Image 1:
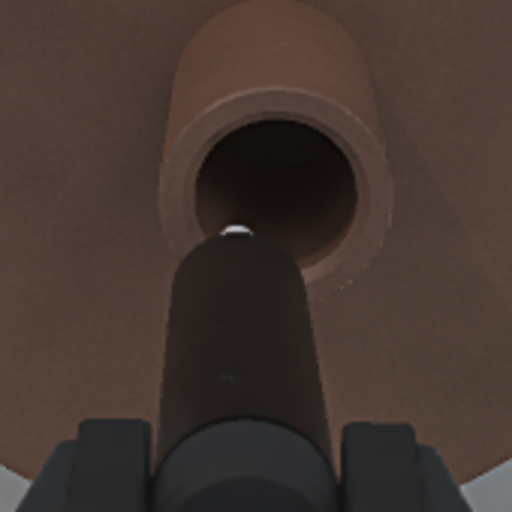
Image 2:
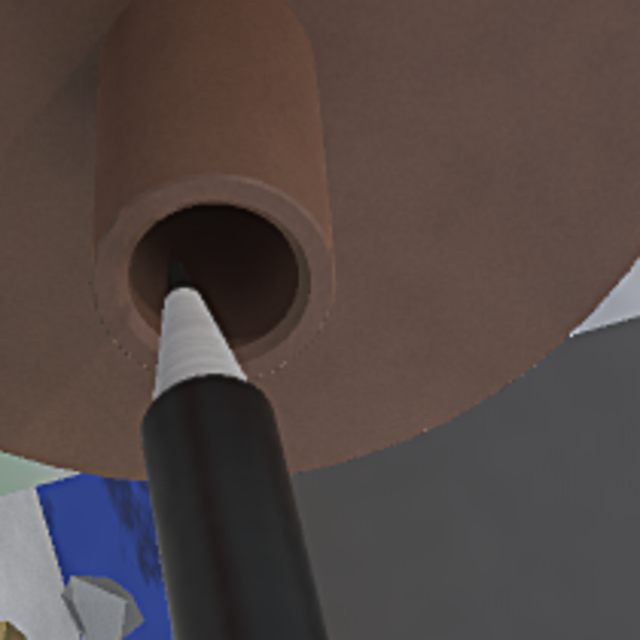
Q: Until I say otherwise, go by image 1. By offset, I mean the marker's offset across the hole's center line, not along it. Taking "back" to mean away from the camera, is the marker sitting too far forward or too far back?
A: too far back
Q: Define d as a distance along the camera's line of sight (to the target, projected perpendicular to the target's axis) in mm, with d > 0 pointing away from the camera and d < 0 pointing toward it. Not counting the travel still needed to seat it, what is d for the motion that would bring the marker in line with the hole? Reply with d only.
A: -2.8
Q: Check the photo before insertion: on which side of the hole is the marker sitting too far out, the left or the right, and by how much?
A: The left, 4.7 mm
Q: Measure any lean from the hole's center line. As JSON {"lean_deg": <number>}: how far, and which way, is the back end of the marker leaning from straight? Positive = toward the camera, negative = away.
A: {"lean_deg": 6}
